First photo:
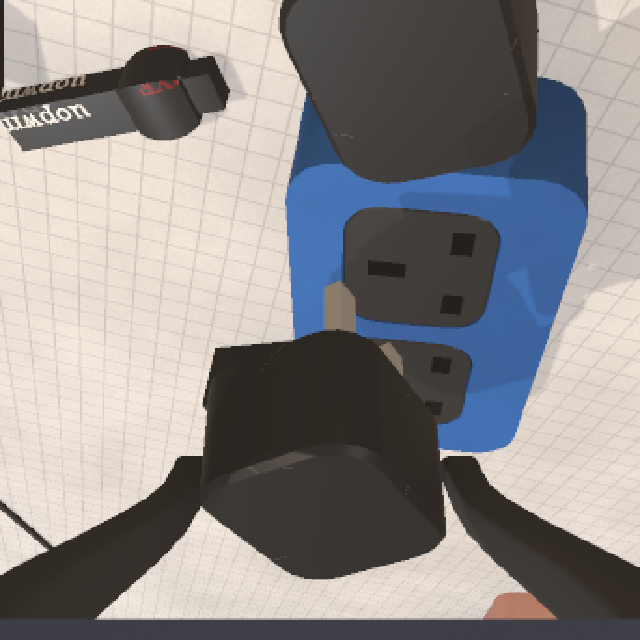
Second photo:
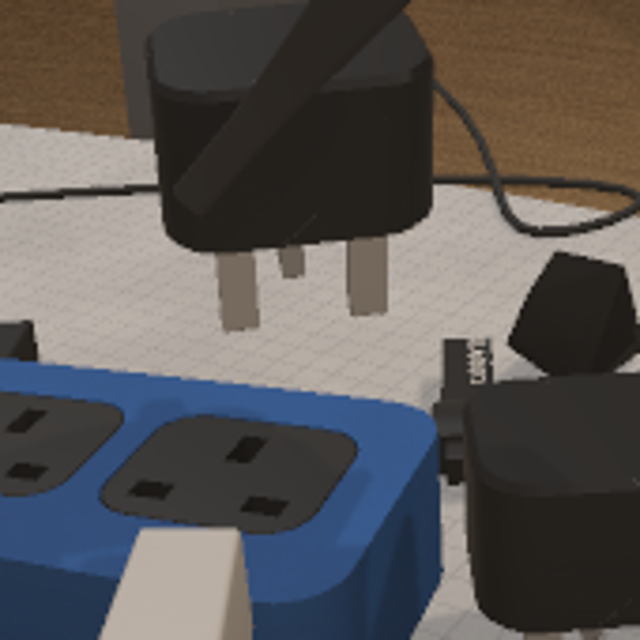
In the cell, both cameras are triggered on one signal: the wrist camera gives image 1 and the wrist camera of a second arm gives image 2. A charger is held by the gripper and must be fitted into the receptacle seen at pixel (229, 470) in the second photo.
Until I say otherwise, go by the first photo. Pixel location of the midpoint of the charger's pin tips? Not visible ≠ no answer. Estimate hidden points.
[326, 337]
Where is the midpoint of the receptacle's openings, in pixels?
[417, 272]
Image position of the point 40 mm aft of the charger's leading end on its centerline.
[326, 491]
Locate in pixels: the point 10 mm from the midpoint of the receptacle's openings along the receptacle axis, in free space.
[414, 305]
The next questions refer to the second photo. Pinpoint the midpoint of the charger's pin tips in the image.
[296, 289]
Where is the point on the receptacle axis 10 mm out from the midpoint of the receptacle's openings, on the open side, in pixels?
[223, 420]
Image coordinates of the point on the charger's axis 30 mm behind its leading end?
[289, 137]
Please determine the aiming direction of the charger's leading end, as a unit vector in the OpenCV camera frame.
[-0.02, 0.75, 0.67]
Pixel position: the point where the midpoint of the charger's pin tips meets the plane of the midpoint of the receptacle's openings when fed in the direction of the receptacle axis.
[309, 425]
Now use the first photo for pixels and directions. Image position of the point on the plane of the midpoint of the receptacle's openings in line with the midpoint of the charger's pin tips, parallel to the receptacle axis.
[341, 242]
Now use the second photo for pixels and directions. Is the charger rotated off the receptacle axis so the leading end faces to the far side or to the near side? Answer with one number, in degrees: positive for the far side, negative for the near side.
+9
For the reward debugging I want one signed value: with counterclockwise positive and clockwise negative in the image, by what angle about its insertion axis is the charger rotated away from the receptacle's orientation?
30°
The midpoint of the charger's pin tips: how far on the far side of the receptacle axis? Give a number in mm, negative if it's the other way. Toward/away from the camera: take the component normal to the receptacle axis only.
+13
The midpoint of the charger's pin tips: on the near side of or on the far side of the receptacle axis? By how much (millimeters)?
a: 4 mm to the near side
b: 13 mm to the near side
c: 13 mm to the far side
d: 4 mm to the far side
c
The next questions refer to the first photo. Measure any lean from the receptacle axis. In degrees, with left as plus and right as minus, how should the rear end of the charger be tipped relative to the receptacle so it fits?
+7°
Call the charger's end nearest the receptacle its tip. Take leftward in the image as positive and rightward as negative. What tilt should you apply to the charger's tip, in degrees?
-7°
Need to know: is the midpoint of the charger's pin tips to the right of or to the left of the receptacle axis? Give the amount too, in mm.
Left, 19 mm
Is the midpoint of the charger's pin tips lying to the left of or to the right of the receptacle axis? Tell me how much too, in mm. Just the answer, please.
Left, 19 mm
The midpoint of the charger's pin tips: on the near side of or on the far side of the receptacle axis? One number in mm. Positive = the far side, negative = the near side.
-7
